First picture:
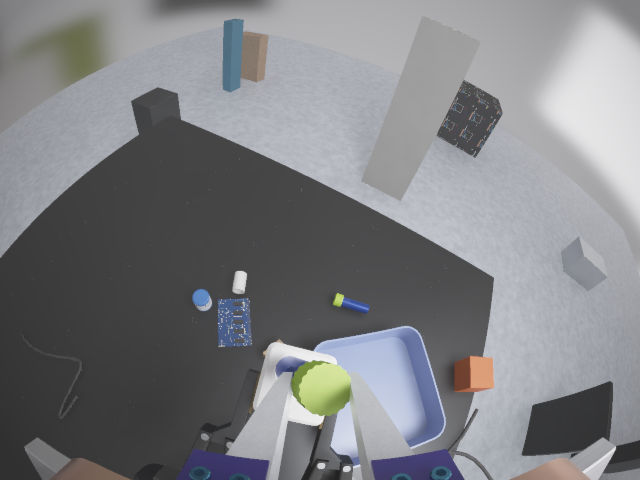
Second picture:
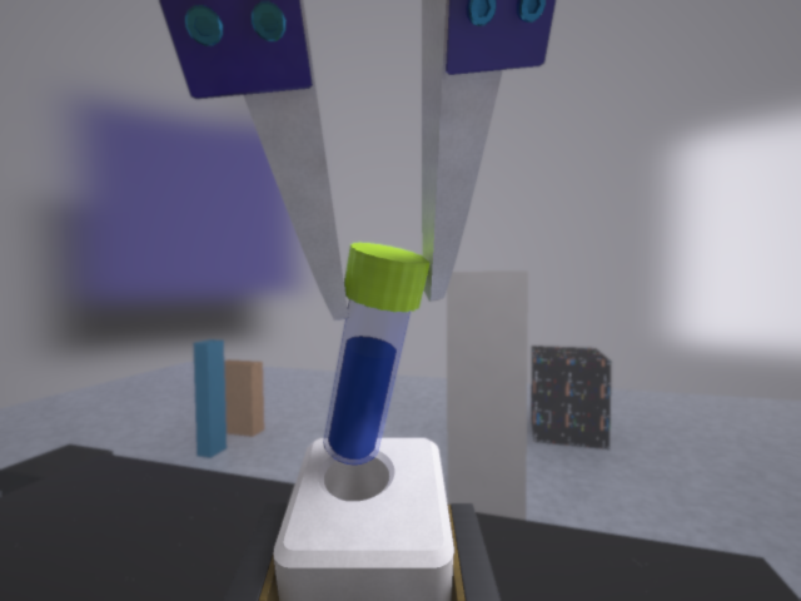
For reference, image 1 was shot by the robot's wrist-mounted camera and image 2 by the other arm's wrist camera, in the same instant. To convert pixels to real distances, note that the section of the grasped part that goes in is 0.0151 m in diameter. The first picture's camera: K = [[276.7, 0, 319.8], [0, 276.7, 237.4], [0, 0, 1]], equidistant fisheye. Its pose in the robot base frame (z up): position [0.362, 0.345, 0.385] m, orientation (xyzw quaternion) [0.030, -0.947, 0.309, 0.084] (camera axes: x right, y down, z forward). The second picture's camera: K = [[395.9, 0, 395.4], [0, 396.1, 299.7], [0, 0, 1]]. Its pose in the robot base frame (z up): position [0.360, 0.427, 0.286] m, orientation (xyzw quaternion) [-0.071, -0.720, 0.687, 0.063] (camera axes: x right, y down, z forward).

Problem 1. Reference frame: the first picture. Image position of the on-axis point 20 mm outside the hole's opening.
[292, 382]
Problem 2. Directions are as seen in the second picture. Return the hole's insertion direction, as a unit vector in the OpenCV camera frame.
[0.00, 0.95, 0.30]
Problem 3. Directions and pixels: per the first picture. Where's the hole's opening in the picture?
[291, 376]
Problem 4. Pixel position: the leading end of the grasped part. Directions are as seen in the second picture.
[350, 447]
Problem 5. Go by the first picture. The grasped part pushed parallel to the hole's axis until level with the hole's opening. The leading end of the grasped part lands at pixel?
[289, 369]
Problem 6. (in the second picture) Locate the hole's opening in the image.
[356, 471]
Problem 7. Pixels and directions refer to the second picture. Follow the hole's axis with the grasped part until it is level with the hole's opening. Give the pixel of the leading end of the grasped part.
[351, 461]
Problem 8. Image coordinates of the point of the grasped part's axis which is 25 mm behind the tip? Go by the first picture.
[302, 377]
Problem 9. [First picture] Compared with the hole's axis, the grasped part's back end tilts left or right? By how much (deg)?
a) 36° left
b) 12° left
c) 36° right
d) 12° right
d
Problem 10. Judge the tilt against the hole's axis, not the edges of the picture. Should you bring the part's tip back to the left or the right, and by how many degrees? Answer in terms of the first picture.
The right, 12°
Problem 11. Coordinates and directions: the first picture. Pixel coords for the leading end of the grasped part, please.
[289, 370]
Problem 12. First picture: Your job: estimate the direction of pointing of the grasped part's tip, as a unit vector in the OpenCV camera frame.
[-0.33, 0.32, 0.89]
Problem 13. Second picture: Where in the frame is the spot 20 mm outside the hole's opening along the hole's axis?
[354, 404]
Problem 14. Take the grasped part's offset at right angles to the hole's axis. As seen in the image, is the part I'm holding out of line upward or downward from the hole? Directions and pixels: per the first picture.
upward
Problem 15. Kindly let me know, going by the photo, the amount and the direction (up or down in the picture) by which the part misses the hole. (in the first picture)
Up, 4.2 mm
